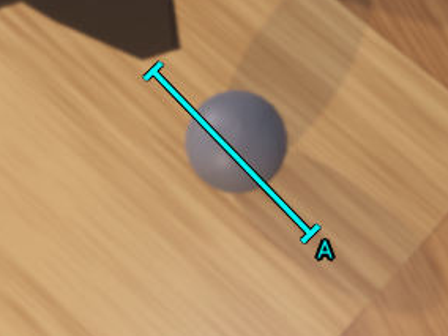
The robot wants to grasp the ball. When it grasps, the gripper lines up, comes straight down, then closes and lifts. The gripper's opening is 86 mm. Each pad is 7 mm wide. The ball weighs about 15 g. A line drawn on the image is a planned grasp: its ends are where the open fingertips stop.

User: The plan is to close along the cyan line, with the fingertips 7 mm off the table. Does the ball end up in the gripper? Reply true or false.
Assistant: true
